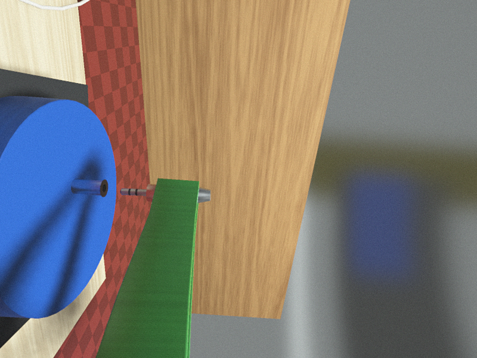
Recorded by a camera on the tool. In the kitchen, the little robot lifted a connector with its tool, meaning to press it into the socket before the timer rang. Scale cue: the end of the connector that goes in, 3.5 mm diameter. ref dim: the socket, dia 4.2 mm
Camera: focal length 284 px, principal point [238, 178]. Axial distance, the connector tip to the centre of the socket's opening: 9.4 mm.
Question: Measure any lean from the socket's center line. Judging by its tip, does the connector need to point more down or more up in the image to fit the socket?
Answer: up

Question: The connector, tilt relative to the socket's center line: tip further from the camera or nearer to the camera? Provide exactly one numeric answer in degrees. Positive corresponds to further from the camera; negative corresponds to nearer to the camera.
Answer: -1.1

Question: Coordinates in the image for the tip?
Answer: [121, 191]

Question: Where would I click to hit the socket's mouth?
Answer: [104, 188]

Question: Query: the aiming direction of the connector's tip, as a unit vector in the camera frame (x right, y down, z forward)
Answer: [-1.00, -0.04, -0.04]

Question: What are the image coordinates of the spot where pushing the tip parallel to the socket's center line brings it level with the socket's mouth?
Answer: [102, 190]
